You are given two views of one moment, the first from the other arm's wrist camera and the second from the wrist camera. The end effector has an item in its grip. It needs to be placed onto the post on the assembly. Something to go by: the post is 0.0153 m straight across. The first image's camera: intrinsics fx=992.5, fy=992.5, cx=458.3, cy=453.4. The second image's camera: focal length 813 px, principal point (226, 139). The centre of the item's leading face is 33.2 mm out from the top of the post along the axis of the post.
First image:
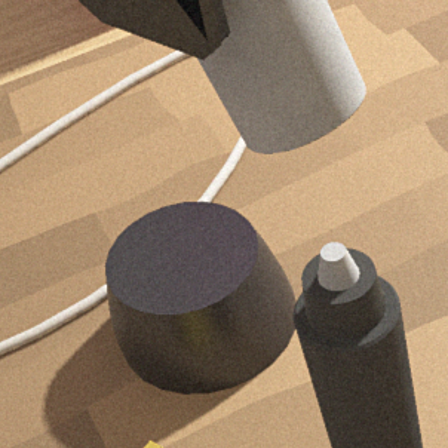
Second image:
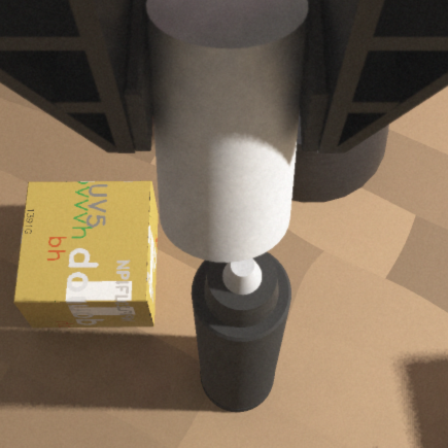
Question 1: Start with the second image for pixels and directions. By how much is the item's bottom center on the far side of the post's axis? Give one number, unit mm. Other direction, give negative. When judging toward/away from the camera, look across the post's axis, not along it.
-4.1
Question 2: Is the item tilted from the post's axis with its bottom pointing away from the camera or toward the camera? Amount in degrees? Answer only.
toward, 20.5°
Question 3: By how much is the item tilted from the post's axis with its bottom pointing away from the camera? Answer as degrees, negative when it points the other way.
-20.5
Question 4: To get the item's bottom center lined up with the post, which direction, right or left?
right
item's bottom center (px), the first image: (305, 115)
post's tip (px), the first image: (333, 251)
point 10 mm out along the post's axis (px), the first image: (323, 209)
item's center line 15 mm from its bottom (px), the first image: (256, 18)
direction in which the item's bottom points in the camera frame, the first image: [0.35, 0.66, 0.67]
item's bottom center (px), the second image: (224, 213)
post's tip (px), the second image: (242, 265)
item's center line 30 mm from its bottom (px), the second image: (226, 48)
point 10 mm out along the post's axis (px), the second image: (243, 245)
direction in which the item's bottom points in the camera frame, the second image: [-0.01, 0.76, 0.65]
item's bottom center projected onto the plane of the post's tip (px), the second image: (225, 285)
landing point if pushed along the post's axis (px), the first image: (341, 271)
